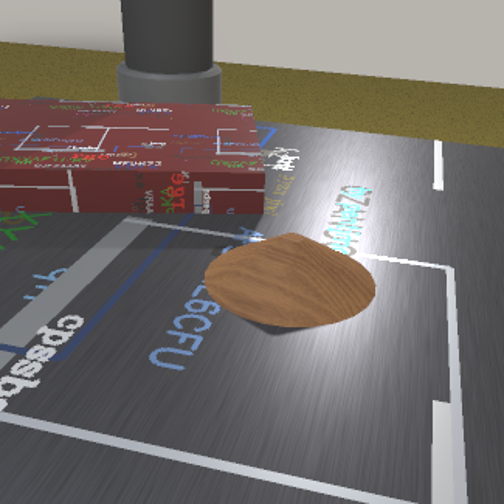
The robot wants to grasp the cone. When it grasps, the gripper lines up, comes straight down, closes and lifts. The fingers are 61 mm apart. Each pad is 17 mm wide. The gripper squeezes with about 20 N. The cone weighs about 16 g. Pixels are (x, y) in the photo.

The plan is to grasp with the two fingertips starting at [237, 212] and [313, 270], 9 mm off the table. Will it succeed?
No.
